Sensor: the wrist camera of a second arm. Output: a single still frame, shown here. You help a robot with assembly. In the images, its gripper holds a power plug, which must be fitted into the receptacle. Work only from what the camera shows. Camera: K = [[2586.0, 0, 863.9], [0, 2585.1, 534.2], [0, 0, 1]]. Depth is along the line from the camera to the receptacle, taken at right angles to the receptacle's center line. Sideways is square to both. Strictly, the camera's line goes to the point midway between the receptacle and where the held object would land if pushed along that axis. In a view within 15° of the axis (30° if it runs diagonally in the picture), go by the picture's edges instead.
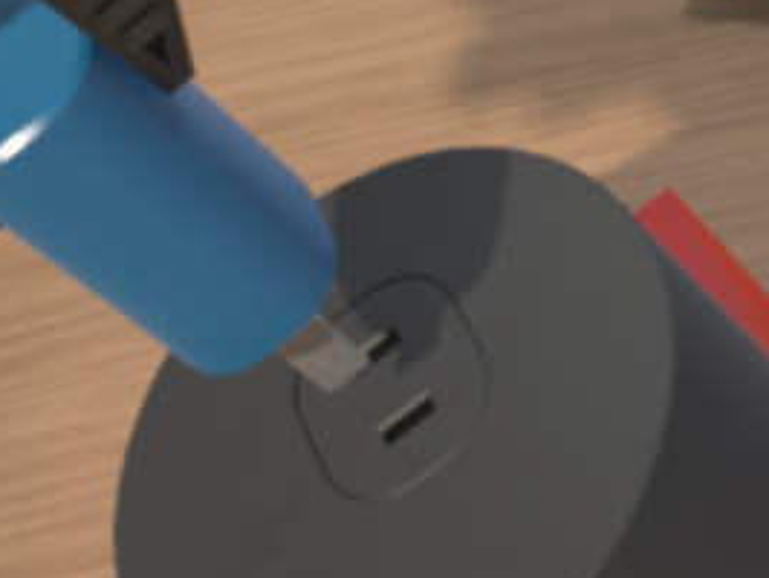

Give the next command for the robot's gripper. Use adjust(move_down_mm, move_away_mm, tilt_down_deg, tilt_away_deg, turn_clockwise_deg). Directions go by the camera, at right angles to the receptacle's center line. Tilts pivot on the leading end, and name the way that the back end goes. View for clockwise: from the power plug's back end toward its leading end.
adjust(-0.1, 0.0, 0, 0, 0)

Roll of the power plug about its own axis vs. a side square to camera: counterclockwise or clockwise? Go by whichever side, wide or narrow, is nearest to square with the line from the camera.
Clockwise

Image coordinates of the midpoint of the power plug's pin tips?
[333, 341]

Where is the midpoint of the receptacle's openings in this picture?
[389, 385]

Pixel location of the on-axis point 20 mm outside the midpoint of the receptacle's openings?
[294, 309]

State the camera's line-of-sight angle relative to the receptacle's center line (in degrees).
45.4°

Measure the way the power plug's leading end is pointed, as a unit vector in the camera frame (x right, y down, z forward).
[0.41, 0.41, 0.81]

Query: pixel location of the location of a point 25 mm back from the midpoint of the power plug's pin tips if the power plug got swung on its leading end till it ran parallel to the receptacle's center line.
[205, 238]

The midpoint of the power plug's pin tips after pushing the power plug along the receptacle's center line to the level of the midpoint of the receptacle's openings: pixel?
[389, 386]
